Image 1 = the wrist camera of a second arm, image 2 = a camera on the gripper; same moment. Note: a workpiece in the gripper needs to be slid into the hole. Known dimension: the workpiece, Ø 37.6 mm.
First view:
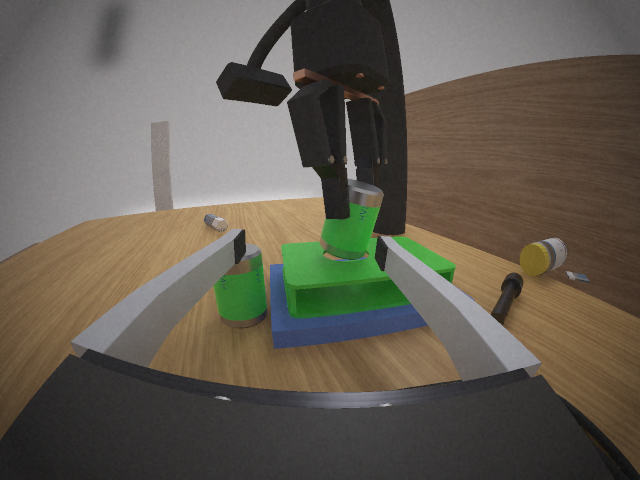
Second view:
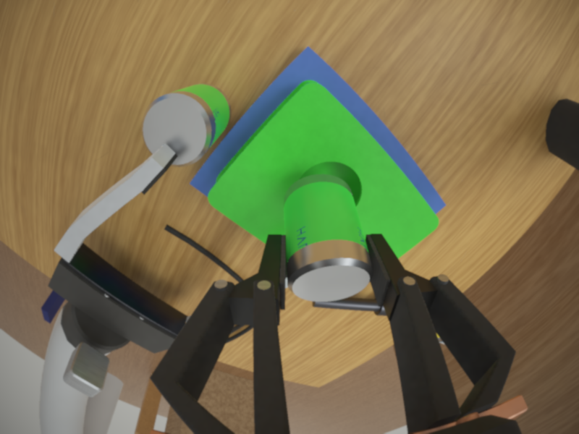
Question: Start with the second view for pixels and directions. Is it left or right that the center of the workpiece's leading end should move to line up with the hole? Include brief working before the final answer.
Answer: Leading end at (317,198), hole at (329,193)
Gap along the axis ≈ 5.6 mm
Pushed straight in, it lands at (316,193)
Its miss has a component of 12.4 px left
Scale that way ≈ 1.75 px/mm
Offset = 12.4 / 1.75 = 7.1 mm
=> right
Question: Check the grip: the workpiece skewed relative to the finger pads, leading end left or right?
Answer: left
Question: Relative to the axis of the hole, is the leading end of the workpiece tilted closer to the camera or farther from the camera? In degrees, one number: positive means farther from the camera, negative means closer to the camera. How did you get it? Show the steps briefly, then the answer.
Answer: Leading end at (317,198)
50 mm back along its center line: (330,278)
If it were straight, that would be at (329,259)
The difference has a component of 22.6 px farther from the camera
At about 1.7 px/mm, that's 22.6 / 1.7 = 13.3 mm
Its back end leans asin(13.3 / 50) = 15° that way, so its leading end points closer to the camera
=> -15
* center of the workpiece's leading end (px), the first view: (341,249)
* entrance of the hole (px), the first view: (346,253)
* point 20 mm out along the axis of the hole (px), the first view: (346,229)
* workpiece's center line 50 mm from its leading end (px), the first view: (358,188)
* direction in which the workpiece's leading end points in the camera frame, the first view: [-0.22, 0.89, 0.39]
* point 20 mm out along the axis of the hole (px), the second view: (334,211)
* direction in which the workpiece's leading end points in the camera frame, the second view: [-0.05, -0.74, 0.67]
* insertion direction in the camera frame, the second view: [-0.01, -0.54, 0.84]
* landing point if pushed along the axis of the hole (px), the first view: (341,255)
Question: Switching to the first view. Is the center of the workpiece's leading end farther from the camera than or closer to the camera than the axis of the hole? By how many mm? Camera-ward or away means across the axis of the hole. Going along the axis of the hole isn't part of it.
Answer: closer, 6.4 mm
